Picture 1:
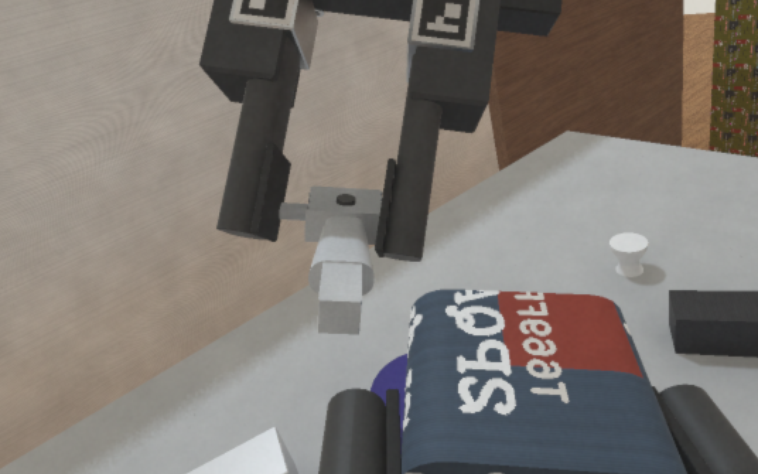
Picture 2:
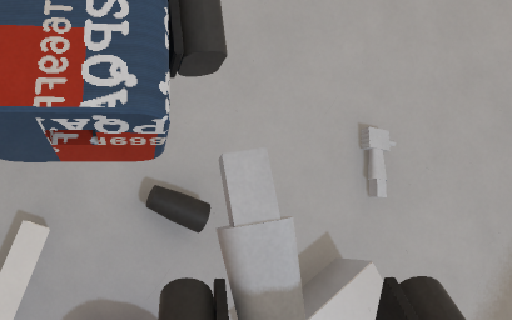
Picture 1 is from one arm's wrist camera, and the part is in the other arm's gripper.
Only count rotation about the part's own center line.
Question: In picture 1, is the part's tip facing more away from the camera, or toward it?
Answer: Toward
